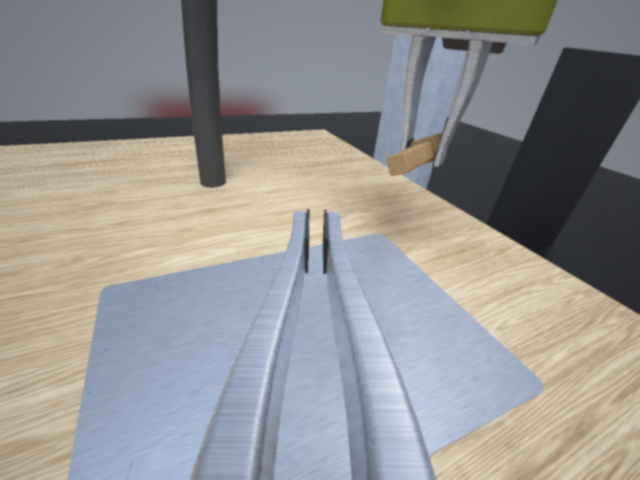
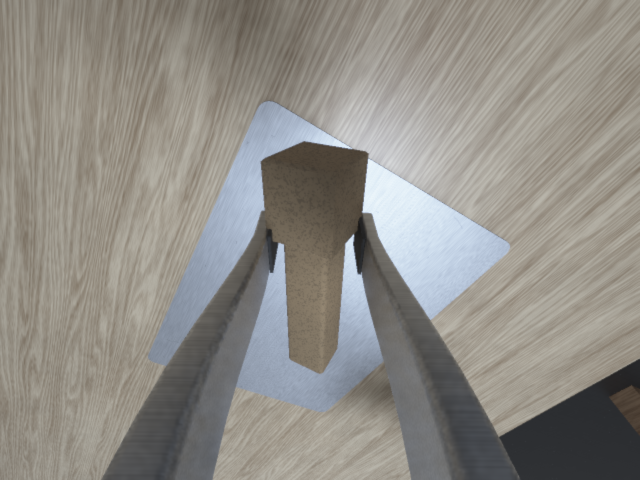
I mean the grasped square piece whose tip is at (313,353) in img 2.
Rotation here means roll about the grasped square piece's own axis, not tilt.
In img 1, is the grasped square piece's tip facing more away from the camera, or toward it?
toward
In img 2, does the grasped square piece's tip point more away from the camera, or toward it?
away
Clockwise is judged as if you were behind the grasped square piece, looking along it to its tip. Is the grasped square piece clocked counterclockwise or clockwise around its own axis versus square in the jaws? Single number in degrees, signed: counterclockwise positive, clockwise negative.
-28.2
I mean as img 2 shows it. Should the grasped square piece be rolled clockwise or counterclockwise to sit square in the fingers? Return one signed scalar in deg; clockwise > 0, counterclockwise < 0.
-28.2
